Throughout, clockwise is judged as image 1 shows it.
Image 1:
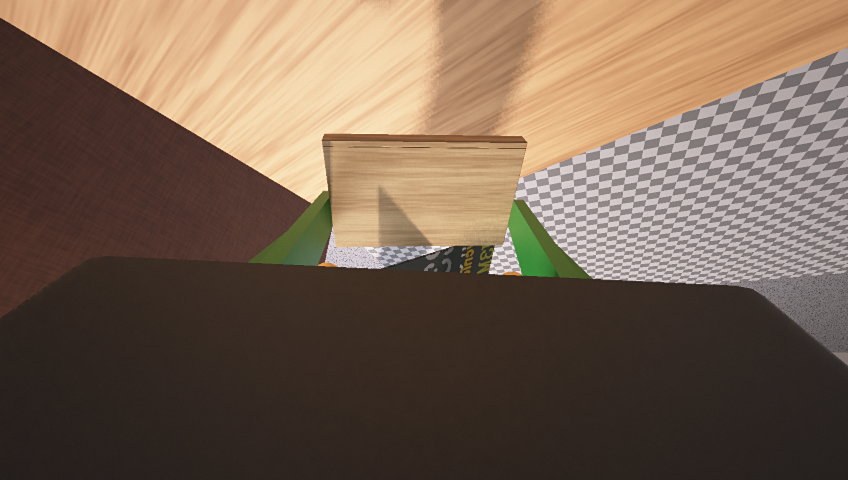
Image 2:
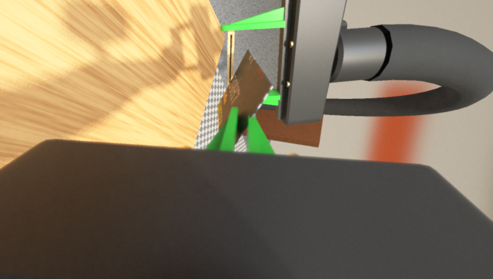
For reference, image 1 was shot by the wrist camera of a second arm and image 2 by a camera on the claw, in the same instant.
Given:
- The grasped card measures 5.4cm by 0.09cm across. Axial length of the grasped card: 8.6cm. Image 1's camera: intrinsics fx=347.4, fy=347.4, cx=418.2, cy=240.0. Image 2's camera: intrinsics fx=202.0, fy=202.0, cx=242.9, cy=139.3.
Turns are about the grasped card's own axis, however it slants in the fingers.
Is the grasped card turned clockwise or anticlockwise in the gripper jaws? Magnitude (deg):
Anticlockwise, 26.2 degrees
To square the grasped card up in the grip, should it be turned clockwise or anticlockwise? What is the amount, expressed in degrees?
Clockwise, 26.2 degrees
